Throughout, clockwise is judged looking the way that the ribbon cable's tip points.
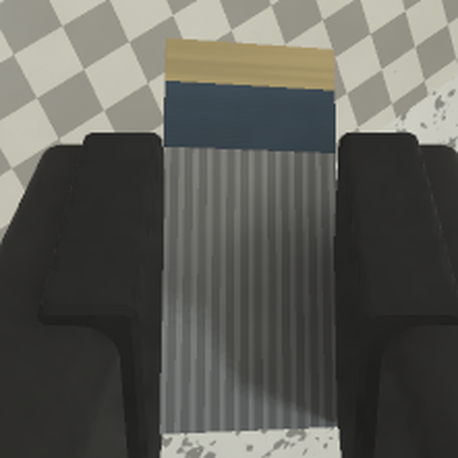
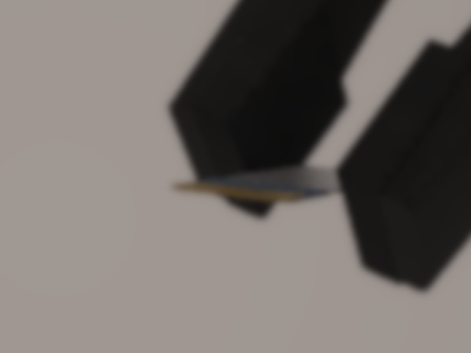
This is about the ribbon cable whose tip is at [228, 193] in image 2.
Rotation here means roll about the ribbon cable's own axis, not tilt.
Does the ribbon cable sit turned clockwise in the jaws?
yes

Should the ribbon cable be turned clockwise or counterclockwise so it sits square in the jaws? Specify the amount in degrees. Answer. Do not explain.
counterclockwise, 17°

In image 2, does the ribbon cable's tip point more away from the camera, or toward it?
toward
